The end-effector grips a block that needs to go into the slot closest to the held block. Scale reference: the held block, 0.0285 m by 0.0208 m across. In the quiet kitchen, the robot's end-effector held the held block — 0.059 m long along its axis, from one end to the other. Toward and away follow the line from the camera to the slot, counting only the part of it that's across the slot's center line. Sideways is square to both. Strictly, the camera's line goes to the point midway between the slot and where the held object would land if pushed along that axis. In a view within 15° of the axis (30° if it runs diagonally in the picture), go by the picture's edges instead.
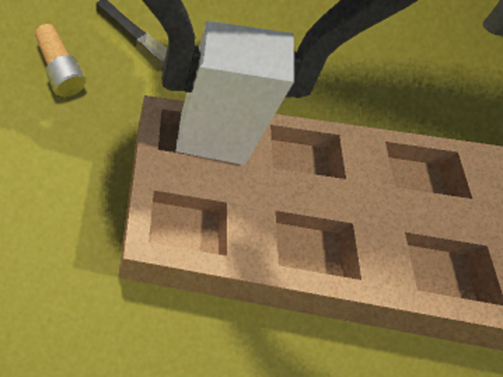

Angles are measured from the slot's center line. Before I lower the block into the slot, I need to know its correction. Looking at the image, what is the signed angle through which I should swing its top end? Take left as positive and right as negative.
-2.1°

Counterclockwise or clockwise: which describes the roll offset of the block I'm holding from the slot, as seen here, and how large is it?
Clockwise, 3.8°.

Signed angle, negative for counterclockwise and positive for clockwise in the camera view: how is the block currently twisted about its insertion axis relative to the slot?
3.8°

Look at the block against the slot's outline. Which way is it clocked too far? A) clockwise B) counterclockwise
A

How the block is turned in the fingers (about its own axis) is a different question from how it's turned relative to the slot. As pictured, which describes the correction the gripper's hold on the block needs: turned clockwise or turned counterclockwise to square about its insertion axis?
It needs to be turned counterclockwise.

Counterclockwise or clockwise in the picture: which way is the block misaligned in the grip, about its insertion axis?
clockwise

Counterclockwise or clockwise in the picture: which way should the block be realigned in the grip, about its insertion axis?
counterclockwise

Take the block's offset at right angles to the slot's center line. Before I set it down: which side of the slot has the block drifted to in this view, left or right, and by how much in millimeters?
Right, 7.8 millimeters

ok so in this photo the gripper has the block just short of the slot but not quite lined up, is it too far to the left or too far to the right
too far to the right
